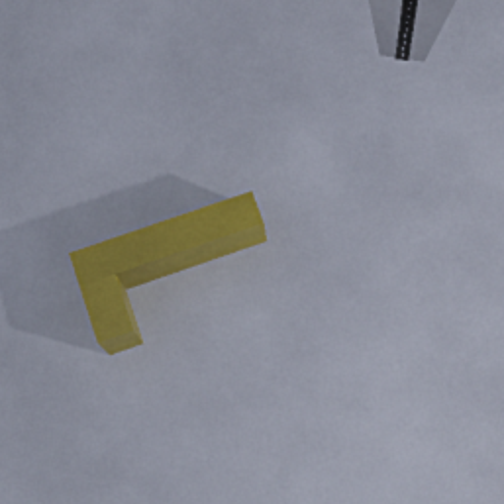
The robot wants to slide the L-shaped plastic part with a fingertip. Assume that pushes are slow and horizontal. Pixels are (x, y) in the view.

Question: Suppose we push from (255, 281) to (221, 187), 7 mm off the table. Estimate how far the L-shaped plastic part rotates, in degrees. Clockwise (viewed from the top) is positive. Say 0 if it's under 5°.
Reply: -38

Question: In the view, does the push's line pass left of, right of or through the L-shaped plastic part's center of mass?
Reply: Right of it

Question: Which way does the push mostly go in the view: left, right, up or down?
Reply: up
